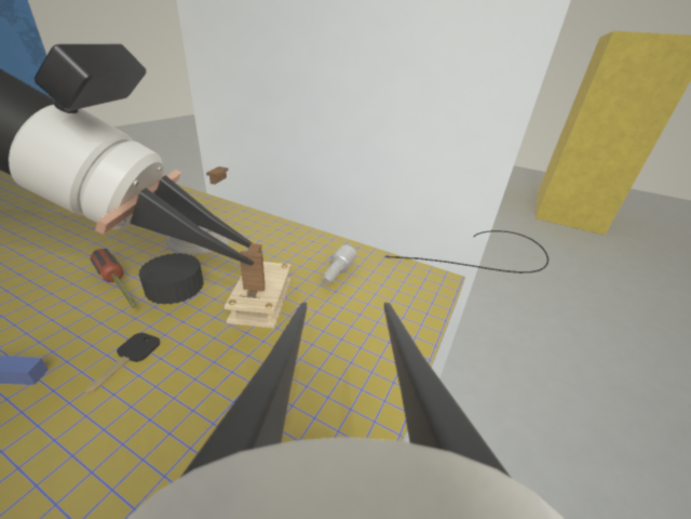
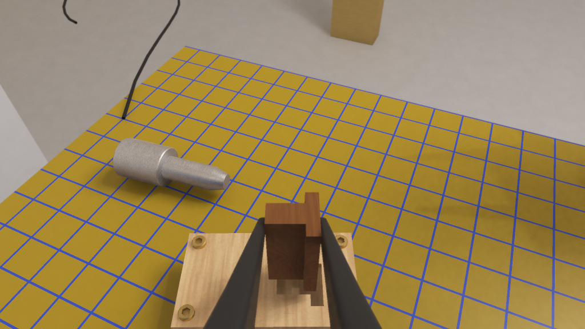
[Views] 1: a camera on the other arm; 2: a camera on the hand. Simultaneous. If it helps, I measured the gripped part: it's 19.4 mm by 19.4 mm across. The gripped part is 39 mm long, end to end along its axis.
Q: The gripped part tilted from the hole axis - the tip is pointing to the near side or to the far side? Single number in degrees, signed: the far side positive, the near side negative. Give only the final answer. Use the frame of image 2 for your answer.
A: 0
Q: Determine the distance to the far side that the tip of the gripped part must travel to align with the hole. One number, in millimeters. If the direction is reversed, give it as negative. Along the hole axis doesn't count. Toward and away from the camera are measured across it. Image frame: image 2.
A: -3.2
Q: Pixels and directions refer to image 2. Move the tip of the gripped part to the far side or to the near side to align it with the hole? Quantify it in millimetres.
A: Near side, 3.2 mm
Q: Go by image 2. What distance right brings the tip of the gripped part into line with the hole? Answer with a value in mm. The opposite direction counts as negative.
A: 3.2
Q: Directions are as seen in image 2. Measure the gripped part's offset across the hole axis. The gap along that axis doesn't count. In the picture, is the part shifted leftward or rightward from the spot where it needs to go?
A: It's shifted leftward.
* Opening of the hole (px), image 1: (252, 291)
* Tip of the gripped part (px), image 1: (256, 284)
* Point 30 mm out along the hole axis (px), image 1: (250, 265)
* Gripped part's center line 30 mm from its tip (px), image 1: (254, 257)
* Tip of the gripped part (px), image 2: (292, 269)
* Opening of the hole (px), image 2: (299, 284)
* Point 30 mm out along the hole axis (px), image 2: (300, 245)
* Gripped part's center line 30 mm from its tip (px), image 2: (292, 228)
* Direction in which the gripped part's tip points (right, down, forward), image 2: [0.00, 0.69, 0.72]
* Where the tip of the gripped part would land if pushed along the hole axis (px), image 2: (292, 277)
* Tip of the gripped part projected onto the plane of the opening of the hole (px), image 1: (257, 289)
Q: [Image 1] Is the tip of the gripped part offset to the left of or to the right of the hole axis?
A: Right
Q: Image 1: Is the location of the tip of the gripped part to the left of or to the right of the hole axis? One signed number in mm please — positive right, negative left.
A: 4.1
